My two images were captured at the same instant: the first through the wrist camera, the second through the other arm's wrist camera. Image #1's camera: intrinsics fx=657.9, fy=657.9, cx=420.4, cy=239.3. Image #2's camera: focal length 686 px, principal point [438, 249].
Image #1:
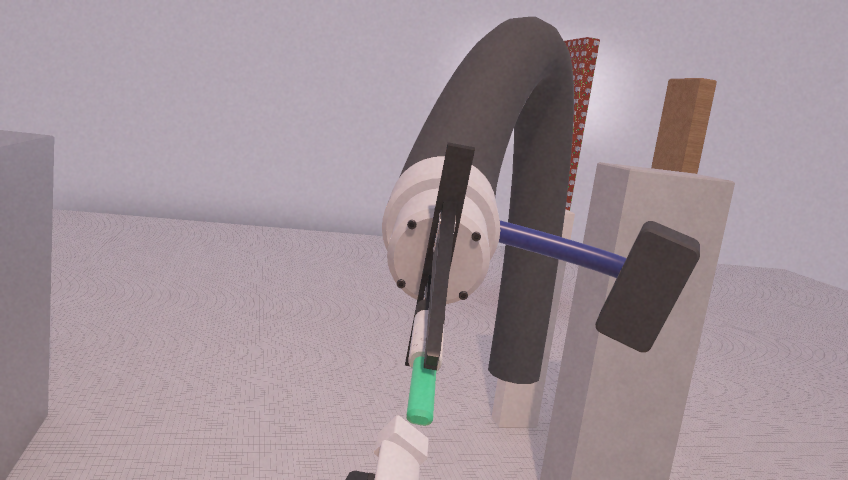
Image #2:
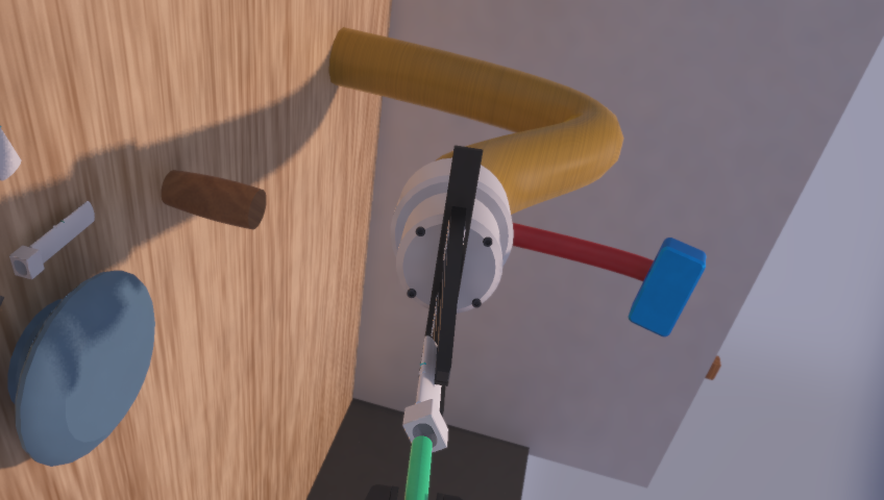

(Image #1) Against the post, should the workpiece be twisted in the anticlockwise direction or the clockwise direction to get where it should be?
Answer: anticlockwise
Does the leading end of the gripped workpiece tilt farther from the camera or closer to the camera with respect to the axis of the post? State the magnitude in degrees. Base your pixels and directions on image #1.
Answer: 0°
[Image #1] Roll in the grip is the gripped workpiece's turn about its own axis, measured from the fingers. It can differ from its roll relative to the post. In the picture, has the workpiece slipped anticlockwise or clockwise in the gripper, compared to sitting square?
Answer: clockwise
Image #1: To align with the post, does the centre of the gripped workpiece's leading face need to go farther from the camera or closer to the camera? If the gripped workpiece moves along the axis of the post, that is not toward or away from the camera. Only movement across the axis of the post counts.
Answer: farther
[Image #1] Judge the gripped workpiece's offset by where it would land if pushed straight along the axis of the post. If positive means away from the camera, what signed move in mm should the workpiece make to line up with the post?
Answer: +1.2 mm
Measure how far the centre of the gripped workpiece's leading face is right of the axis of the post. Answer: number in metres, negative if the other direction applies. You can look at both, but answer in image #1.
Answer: -0.0045
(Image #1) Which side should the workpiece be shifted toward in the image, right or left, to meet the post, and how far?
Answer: Right, 4.5 mm
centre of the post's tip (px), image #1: [419, 419]
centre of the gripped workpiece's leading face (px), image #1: [403, 436]
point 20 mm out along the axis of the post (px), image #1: [415, 460]
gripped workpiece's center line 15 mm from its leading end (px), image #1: [398, 468]
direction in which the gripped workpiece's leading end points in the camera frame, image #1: [0.06, -0.32, 0.94]
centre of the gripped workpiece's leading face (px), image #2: [424, 436]
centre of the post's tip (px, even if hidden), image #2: [421, 445]
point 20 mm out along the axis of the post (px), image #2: [425, 407]
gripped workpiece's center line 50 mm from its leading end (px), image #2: [433, 356]
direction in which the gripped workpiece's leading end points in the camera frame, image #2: [-0.04, 0.34, -0.94]
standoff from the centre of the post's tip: 0.0112 m
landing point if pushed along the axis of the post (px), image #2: [422, 459]
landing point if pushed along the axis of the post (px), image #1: [405, 415]
